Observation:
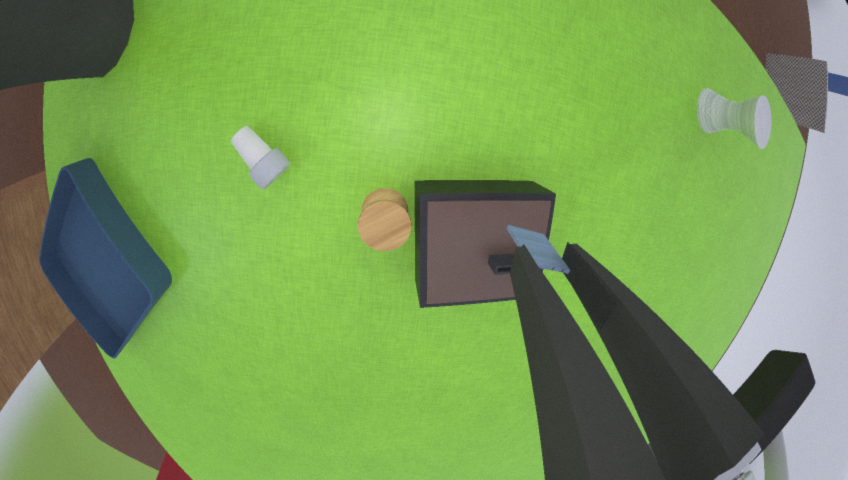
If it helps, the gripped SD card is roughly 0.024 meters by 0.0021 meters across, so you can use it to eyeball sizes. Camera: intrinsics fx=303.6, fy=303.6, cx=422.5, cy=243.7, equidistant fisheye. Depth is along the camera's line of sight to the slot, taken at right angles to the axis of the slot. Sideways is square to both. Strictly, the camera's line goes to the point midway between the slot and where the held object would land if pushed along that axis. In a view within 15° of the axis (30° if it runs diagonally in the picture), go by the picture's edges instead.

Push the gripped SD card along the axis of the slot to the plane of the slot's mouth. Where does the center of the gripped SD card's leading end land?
(522, 228)
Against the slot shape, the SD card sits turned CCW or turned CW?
CW
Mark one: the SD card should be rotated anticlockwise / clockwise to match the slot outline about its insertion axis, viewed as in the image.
anticlockwise
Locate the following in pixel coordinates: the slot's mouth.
(517, 268)
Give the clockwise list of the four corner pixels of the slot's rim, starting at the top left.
(498, 268), (536, 265), (535, 269), (497, 272)
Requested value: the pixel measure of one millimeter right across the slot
1.7
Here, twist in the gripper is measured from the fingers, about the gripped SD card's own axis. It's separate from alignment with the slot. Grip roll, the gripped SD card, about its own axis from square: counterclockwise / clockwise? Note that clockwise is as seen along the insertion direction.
clockwise
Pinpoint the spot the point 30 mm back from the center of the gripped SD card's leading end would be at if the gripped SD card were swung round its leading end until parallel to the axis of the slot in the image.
(551, 256)
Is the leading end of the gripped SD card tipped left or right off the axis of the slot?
right
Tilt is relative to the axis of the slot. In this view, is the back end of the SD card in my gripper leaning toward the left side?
Yes
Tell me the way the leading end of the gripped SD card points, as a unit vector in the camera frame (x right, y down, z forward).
[-0.11, -0.57, 0.82]
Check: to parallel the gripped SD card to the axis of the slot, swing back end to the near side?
yes
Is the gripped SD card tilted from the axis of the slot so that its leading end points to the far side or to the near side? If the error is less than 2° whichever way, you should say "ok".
near side
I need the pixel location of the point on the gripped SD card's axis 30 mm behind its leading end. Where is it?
(549, 265)
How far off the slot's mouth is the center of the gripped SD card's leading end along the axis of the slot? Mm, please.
4.3 mm
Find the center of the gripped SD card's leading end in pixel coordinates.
(525, 230)
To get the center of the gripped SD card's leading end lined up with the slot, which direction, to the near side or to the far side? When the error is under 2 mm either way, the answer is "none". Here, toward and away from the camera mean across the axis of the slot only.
far side
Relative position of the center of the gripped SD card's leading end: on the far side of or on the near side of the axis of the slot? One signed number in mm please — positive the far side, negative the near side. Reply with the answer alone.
-18.6
